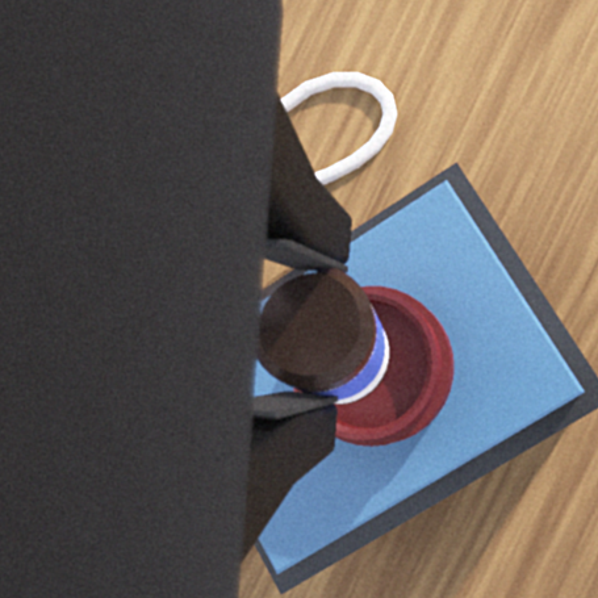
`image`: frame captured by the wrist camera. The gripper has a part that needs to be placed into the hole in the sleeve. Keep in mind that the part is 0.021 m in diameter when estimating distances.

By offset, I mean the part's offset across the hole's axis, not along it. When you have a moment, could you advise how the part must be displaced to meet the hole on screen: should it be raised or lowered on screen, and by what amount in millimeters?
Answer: Lowered, 0.8 mm

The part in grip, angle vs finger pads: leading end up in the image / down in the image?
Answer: Down

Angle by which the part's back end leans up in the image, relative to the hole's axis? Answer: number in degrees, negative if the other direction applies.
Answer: 4

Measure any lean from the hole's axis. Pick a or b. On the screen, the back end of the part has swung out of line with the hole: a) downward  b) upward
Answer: b

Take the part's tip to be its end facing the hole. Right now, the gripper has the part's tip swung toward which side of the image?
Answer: Left

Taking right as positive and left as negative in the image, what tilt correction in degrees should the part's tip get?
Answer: 7°
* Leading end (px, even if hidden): (341, 356)
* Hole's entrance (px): (361, 363)
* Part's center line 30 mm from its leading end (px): (318, 333)
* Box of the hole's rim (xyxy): [299, 298, 426, 428]
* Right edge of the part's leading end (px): (380, 356)
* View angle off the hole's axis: 13°
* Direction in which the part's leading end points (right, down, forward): [0.10, 0.16, 0.98]

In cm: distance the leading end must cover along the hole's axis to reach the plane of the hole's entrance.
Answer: Hard to tell when looking along the axis: probably 0.70 to 2.50 cm. A side view would settle it.
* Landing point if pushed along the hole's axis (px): (355, 360)
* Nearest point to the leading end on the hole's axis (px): (348, 360)
